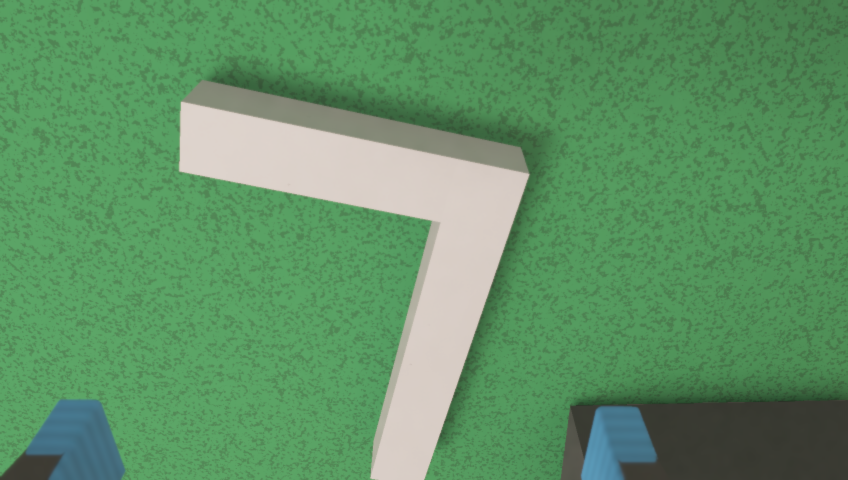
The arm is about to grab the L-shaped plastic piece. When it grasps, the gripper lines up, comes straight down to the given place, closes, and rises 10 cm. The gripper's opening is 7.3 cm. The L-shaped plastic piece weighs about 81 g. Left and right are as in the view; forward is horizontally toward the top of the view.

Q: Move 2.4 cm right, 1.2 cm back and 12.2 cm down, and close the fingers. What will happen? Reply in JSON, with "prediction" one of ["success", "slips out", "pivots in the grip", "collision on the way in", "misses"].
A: {"prediction": "collision on the way in"}

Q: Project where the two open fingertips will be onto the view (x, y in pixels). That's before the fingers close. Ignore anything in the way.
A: (352, 167) and (572, 170)

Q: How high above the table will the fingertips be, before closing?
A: -0.5 cm

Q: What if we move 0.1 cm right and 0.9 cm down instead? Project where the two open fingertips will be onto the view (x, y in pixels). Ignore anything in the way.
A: (143, 392) and (580, 398)

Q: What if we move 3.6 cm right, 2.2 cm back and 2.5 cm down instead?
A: (366, 413) and (717, 417)

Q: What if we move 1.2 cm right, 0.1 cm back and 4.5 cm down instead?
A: (261, 276) and (598, 281)

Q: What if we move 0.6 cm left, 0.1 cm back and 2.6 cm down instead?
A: (143, 333) and (526, 338)
